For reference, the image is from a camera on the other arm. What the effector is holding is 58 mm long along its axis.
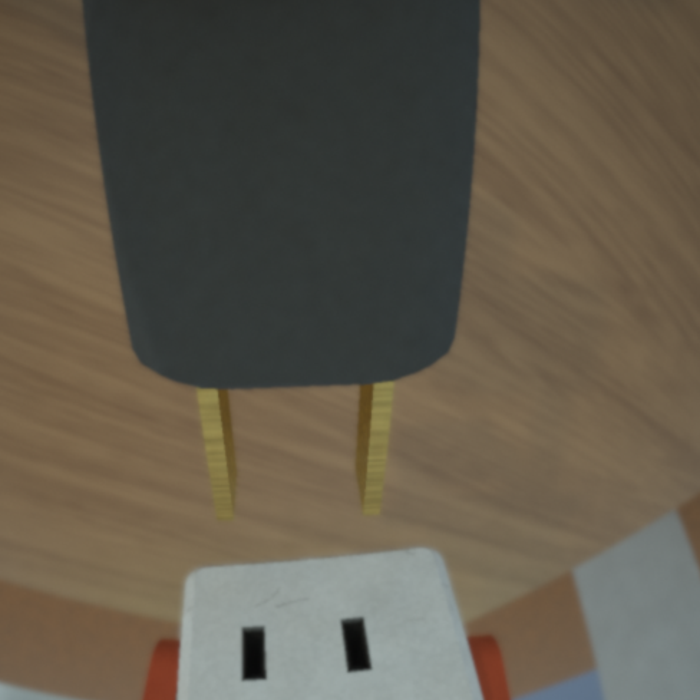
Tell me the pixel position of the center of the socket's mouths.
(304, 648)

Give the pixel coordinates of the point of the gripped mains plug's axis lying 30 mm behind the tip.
(287, 150)

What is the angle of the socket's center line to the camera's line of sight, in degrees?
28°

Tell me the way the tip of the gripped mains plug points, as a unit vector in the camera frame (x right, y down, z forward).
[0.04, 0.81, 0.59]

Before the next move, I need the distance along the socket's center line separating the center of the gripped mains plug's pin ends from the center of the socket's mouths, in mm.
25.7 mm

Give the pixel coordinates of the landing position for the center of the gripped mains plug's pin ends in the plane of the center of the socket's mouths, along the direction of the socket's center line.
(307, 635)

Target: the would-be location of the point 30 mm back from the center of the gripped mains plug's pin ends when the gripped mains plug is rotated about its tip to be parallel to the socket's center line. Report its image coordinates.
(270, 153)

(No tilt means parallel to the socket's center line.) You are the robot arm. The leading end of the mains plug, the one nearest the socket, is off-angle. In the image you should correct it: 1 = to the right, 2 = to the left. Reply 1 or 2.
1

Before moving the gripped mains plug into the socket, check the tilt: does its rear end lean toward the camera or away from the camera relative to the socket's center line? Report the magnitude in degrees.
Away, 1°

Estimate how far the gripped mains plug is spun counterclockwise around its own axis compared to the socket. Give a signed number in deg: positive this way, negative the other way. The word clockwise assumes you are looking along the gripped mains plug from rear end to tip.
-2

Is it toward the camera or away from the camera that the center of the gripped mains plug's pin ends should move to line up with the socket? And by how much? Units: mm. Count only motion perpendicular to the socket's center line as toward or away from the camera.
Toward, 1.9 mm

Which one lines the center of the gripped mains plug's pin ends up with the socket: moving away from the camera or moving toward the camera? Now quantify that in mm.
Toward, 1.9 mm

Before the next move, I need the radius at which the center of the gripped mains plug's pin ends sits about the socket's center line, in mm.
1.9 mm
